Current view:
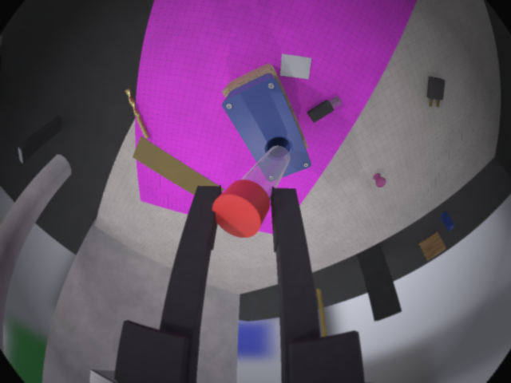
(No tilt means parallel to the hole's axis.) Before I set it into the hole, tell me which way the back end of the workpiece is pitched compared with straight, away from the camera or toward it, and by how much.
Toward the camera by 16°
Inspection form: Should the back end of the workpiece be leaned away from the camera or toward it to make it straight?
The back end should be leaned 16° away from the camera.
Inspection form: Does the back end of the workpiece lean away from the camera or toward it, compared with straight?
The back end leans 16° toward the camera.
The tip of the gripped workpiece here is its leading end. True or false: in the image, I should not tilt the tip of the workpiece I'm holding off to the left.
False
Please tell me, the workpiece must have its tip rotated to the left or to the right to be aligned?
To the left.
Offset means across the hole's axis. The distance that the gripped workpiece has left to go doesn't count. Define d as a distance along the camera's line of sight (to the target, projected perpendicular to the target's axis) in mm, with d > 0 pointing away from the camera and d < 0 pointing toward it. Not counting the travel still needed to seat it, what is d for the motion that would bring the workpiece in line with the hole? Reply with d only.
2.5
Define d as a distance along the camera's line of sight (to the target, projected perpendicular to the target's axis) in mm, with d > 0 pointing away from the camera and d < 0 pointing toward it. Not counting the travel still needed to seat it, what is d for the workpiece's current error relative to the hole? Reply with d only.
-2.5
